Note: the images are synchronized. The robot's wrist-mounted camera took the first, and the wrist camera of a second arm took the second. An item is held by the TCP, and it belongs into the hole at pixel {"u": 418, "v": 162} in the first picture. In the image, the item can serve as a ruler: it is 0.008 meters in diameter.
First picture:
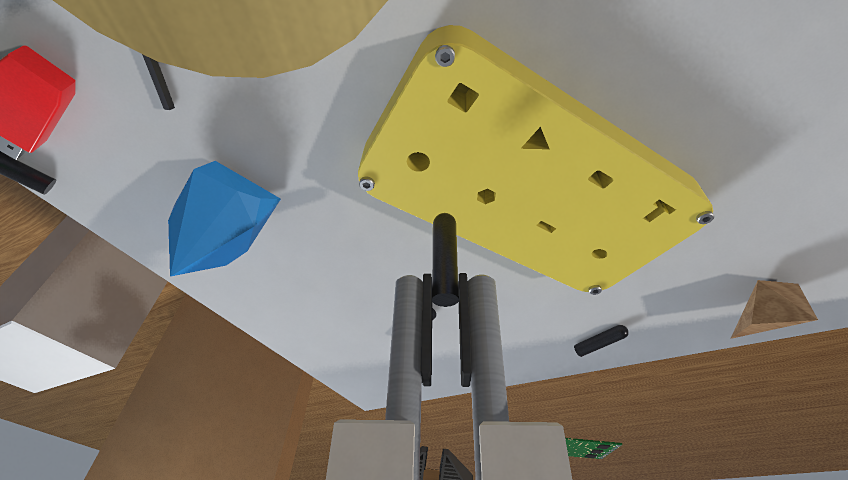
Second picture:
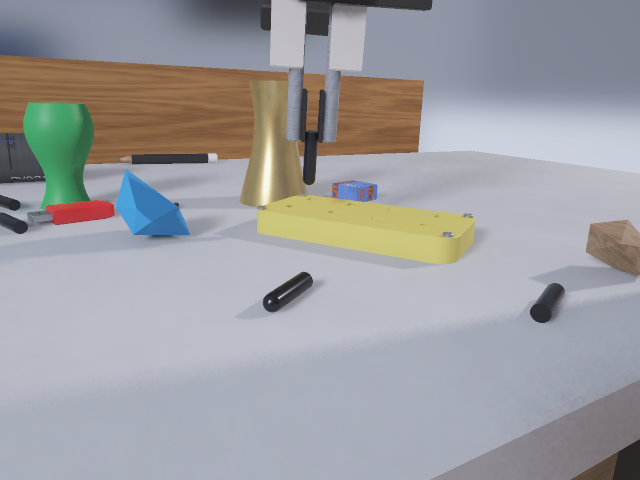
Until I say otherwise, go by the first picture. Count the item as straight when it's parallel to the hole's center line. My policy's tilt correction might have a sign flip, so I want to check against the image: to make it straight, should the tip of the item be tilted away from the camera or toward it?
The tip should be tilted away from the camera.

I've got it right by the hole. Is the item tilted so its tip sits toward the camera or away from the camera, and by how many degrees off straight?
Tip toward the camera, 6°

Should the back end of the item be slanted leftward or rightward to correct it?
It should be slanted leftward.

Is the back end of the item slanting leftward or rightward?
It slants rightward.

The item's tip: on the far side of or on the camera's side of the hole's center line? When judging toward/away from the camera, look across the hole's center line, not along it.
far side

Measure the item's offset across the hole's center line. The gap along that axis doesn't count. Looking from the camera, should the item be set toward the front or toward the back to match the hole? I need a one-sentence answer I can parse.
It should be set toward the front.
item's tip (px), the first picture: (444, 215)
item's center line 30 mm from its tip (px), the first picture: (445, 290)
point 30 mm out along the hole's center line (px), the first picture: (412, 220)
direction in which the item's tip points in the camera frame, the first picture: [0.03, -0.79, 0.61]
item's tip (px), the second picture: (308, 184)
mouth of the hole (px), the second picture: (292, 206)
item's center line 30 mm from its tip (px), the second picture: (311, 136)
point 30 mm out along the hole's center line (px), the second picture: (293, 160)
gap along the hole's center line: 16 mm
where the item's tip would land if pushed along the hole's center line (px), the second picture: (308, 210)
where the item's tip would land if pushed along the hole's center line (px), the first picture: (444, 186)

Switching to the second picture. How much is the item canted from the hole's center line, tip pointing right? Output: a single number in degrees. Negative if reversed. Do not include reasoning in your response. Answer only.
-1
